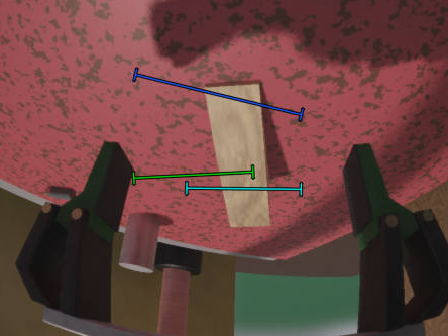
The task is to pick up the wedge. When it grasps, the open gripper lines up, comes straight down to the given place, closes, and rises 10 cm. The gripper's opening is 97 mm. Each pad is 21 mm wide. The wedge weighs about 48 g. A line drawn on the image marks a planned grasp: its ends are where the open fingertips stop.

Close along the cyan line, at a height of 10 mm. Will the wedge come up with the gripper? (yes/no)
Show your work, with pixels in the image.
Open fingertips: [186, 187] and [300, 188]
Way in: clear.
The fingers overlap it by 33 mm from their tips.
Width at the pads: 31 mm
Once gripped, the pads press on it head-on.
Weight: about 48 g
Center of mass: [245, 170], 37 mm horizontally from the middle of where it's gripped
The pads can hold that.
Answer: yes
